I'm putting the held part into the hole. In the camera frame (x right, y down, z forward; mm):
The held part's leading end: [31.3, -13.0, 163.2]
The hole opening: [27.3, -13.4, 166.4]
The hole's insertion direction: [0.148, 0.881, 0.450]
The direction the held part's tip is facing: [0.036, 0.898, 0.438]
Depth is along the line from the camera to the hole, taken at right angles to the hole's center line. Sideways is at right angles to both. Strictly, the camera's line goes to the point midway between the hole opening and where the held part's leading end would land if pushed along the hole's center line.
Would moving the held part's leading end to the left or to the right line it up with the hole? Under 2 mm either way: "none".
left

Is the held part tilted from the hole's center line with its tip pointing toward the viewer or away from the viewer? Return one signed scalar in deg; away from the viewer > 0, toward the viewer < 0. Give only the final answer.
-2

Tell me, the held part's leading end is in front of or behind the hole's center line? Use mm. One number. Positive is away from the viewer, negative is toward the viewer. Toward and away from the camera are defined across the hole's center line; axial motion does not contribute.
-2.5

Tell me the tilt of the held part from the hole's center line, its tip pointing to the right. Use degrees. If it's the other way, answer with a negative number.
-6
